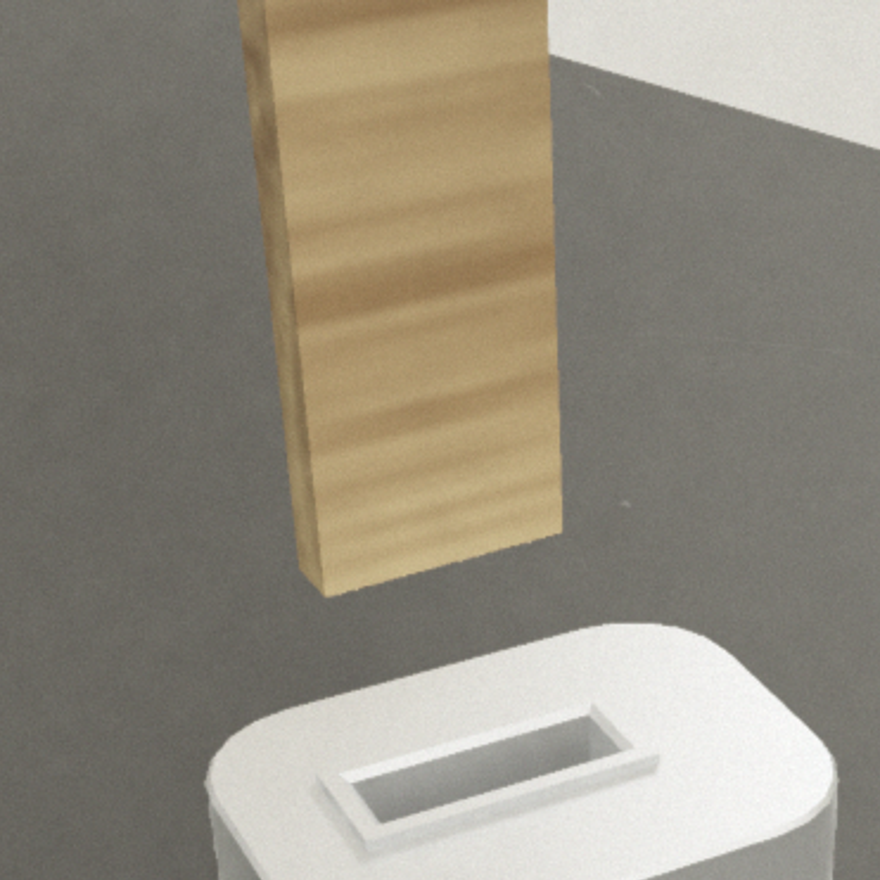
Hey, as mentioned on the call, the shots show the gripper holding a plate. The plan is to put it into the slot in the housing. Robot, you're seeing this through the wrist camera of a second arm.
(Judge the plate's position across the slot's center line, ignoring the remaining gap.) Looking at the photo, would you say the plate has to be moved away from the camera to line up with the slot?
Yes
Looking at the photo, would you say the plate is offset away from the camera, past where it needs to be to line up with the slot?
No
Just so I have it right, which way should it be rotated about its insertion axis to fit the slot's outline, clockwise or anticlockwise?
Clockwise
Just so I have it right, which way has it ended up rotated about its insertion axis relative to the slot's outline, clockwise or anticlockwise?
Anticlockwise
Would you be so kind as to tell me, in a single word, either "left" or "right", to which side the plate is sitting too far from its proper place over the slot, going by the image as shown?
left
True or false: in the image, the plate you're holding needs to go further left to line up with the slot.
False
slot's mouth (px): [488, 761]
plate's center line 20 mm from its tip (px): [416, 305]
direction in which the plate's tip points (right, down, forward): [-0.01, 0.80, 0.60]
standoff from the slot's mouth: 20.6 mm
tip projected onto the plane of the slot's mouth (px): [448, 772]
